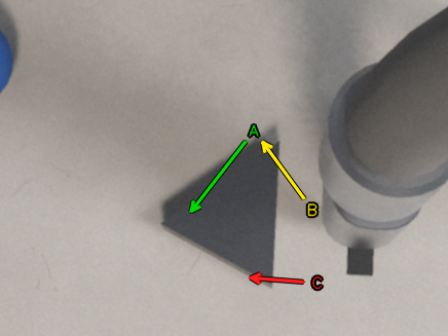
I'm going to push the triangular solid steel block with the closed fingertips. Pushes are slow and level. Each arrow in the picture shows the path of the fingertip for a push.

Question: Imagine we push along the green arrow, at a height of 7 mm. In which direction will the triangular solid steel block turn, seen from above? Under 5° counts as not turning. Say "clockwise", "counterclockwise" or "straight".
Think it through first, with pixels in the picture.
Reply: The push goes from [245, 142] to [191, 210].
In the picture, it goes mostly down.
The center of mass is at [238, 219].
The push's line passes left of the center of mass.
Pushing down, left of the center of mass, turns it counterclockwise.
Answer: counterclockwise
